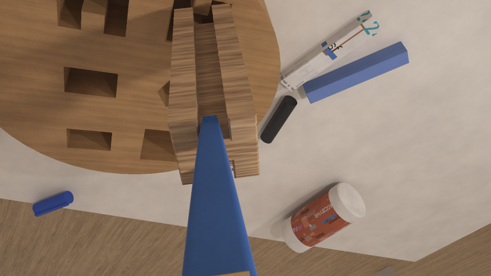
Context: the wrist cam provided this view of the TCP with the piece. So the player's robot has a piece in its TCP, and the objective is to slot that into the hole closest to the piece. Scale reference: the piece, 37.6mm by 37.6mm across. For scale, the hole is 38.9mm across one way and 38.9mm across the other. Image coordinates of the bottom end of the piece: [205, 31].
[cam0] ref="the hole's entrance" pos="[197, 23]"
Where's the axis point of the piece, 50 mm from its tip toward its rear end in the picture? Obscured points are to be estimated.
[208, 66]

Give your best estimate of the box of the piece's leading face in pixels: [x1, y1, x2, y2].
[176, 4, 232, 57]

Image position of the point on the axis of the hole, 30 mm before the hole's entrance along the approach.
[200, 48]

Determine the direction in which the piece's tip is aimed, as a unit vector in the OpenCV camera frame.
[-0.11, -0.63, 0.77]

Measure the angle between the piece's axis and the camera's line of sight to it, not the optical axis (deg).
24°

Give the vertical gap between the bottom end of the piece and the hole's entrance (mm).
8.8 mm

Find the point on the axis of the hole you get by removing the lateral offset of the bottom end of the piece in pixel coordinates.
[198, 30]

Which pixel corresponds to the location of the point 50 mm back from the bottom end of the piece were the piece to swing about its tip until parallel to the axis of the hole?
[211, 77]

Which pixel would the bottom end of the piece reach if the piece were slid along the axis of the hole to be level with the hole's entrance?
[204, 24]

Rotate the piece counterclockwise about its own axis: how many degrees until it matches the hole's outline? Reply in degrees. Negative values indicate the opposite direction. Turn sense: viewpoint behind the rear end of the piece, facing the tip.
-20

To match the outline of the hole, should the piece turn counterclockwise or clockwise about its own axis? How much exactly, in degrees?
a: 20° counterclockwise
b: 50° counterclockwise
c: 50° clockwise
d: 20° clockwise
d

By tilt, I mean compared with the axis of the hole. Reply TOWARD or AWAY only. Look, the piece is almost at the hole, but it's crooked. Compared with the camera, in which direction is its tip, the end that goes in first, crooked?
AWAY
